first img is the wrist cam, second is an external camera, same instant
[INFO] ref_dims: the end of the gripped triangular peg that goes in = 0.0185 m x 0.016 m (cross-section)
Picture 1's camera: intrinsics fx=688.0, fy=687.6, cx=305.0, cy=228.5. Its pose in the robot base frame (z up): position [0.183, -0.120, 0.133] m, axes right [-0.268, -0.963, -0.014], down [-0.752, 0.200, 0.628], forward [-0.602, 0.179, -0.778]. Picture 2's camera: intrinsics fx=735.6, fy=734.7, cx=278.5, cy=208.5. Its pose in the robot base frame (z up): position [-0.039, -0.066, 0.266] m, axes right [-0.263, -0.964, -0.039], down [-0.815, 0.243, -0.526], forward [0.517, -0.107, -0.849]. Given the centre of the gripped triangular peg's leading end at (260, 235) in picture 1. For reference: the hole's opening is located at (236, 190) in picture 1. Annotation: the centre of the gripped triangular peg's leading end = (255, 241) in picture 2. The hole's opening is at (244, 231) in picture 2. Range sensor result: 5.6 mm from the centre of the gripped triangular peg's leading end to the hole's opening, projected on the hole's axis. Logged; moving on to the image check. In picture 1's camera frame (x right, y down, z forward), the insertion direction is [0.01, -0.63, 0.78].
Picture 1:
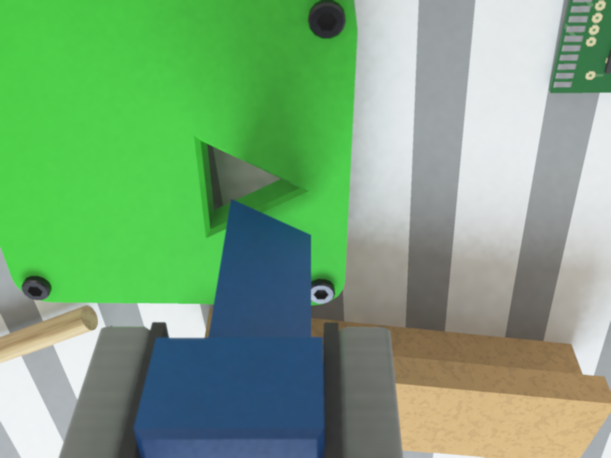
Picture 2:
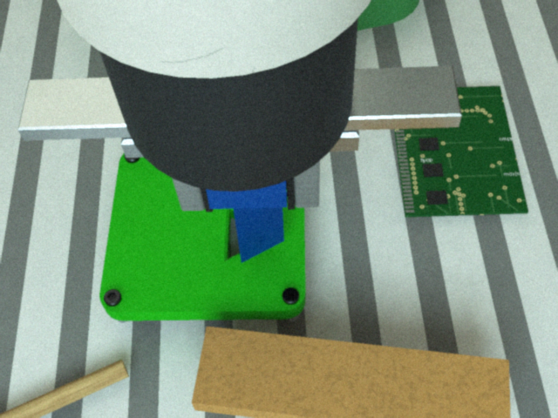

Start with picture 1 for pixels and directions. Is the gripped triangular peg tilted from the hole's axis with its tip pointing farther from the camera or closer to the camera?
farther
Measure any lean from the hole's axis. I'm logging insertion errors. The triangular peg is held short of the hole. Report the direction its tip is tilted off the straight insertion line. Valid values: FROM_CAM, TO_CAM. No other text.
FROM_CAM
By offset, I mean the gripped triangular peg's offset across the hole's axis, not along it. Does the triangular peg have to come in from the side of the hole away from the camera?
Yes
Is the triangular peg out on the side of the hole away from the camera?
Yes
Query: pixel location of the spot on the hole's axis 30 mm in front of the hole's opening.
(220, 290)
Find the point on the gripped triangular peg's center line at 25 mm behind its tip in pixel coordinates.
(251, 319)
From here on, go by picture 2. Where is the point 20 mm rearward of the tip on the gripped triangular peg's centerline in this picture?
(252, 212)
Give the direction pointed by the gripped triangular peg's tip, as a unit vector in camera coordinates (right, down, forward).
[0.03, 0.56, 0.83]
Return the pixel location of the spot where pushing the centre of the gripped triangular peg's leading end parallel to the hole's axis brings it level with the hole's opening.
(256, 248)
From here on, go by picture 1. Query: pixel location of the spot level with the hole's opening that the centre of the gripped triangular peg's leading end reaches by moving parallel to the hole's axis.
(261, 218)
